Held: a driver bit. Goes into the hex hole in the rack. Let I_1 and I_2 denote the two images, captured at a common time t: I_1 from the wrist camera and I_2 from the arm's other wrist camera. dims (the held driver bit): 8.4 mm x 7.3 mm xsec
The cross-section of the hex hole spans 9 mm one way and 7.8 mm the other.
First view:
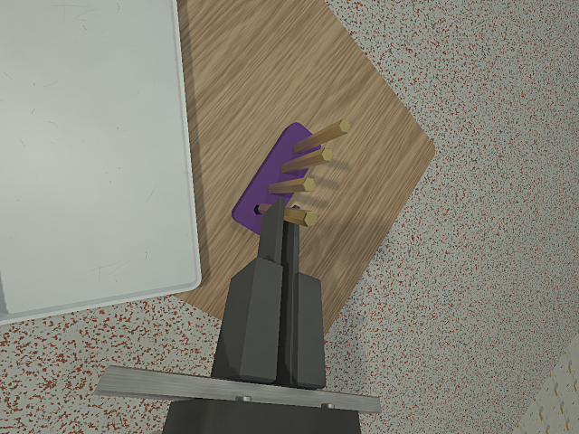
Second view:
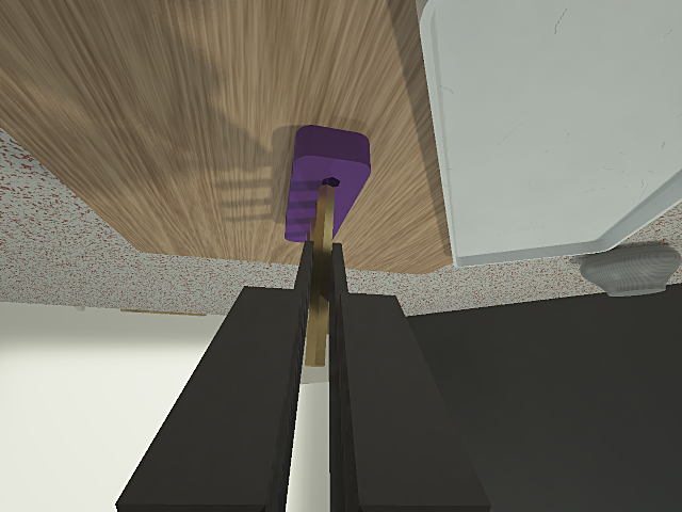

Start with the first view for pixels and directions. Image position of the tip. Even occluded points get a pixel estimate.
(262, 208)

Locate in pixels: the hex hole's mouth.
(259, 210)

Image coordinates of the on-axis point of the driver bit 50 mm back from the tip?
(289, 214)

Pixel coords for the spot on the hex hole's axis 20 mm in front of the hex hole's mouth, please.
(266, 211)

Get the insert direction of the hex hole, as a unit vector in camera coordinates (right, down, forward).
[-0.37, -0.07, 0.93]

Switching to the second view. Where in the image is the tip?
(326, 188)

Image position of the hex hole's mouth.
(331, 182)

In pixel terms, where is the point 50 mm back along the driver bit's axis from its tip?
(319, 297)

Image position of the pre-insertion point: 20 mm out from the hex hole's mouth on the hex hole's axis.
(330, 222)

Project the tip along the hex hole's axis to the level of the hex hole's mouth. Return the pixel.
(326, 185)

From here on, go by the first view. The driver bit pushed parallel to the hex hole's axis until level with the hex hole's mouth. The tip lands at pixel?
(262, 208)

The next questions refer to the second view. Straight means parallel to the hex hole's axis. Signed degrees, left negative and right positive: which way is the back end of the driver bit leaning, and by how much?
-3.0°

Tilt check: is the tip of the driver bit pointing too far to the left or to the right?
right

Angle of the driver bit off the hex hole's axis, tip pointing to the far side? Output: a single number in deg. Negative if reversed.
0.6

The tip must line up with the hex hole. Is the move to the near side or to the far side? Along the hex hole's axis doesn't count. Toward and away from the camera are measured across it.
Near side

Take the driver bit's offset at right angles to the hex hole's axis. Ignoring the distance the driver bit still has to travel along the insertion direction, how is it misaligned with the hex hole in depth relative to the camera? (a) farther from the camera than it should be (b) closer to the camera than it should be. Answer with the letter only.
a

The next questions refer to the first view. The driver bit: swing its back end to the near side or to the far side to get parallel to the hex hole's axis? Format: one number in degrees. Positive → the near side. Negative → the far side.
2.8
